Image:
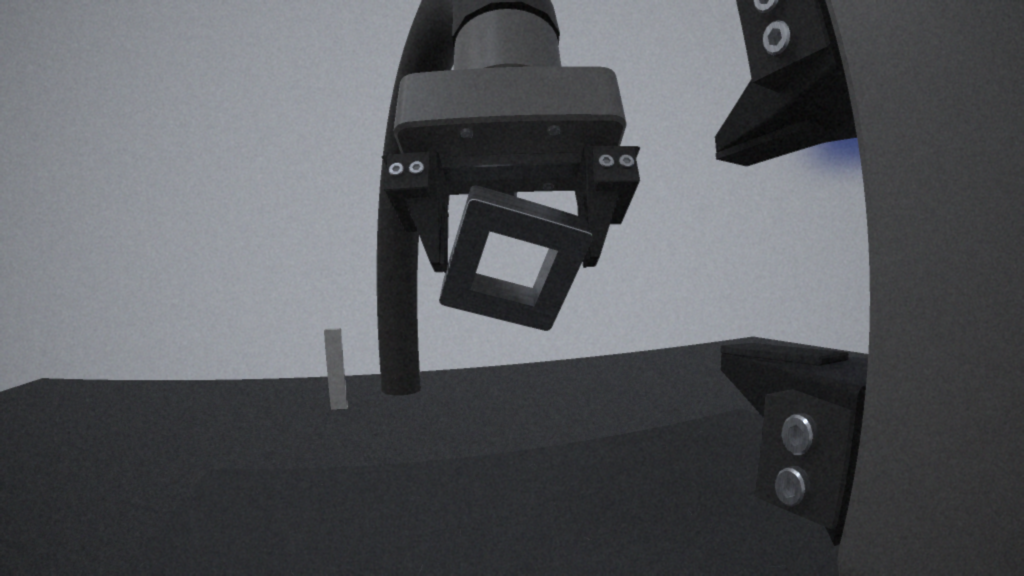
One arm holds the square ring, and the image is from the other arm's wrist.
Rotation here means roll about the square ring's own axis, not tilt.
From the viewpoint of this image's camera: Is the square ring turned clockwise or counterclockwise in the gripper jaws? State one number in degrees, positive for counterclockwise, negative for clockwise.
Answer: -20

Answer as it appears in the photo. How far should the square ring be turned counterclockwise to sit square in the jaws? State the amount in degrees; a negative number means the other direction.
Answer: 20

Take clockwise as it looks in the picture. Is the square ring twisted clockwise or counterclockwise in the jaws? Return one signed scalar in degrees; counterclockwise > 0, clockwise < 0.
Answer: -20
